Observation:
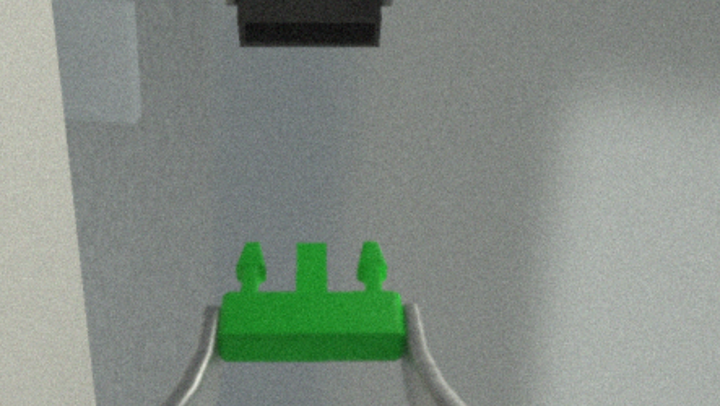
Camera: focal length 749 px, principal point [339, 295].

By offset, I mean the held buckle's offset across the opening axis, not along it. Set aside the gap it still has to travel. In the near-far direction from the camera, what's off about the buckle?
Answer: It's too far from the camera.
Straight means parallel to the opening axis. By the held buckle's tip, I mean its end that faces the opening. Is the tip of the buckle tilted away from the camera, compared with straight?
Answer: Yes
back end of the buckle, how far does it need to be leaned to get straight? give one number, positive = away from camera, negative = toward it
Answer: +16°
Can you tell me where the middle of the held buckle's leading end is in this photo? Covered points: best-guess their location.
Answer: [311, 250]
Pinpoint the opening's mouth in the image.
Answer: [309, 32]
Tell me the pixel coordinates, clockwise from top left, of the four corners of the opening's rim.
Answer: [243, 22], [375, 23], [373, 42], [245, 42]
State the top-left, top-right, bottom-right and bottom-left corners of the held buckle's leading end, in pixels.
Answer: [245, 241], [377, 241], [376, 259], [246, 259]
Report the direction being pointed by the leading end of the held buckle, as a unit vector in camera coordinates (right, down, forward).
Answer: [-0.03, -0.69, 0.72]
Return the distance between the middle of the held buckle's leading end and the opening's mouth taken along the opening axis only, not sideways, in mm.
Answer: 65.7 mm
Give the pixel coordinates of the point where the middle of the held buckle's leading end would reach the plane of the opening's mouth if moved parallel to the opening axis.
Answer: [310, 50]
